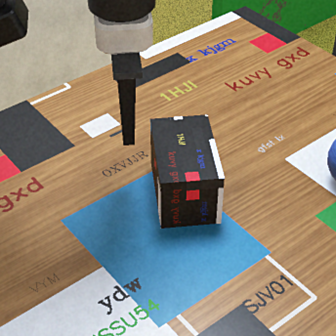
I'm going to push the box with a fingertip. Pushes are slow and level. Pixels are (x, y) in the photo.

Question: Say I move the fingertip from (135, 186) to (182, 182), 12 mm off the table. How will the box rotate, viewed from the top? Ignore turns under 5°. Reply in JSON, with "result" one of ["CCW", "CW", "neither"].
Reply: {"result": "neither"}

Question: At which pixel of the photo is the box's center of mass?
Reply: (184, 170)

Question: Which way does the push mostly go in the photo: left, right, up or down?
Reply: right
